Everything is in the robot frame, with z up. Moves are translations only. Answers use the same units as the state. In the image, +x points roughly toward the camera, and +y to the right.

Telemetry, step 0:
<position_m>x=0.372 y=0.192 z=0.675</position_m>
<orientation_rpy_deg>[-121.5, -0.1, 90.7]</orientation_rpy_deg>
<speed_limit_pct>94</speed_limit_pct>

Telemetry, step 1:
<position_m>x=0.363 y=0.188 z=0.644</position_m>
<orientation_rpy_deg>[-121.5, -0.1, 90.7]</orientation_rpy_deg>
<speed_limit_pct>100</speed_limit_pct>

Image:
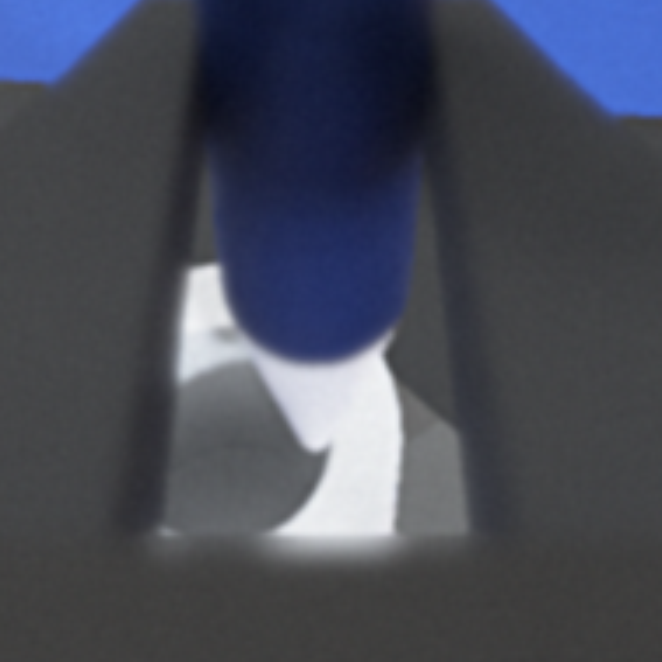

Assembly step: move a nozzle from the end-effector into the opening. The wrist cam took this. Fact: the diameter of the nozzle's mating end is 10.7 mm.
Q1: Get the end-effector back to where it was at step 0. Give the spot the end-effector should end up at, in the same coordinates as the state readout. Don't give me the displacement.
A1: x=0.372 y=0.192 z=0.675

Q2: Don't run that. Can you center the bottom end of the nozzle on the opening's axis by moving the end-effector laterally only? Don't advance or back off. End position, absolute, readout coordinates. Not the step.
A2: x=0.362 y=0.182 z=0.644
